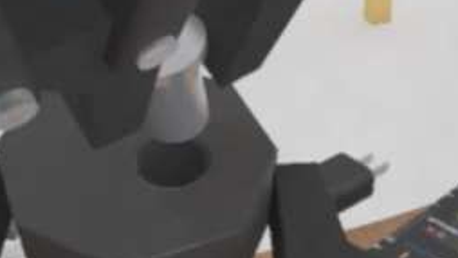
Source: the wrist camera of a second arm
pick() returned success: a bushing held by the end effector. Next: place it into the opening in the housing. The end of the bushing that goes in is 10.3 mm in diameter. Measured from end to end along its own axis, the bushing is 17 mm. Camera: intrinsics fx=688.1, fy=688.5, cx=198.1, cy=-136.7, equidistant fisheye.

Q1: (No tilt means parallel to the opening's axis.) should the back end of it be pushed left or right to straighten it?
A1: right
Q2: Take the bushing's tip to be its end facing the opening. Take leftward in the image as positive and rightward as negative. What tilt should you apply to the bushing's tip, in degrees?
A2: 8°
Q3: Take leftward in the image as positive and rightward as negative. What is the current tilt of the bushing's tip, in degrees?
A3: -8°
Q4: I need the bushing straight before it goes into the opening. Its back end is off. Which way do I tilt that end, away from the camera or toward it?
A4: Away from the camera.
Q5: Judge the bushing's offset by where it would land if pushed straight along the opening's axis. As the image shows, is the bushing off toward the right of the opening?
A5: Yes
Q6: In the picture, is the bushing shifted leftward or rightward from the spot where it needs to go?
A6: It's shifted rightward.
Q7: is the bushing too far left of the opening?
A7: no
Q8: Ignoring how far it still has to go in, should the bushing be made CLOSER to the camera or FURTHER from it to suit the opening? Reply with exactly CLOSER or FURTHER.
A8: CLOSER
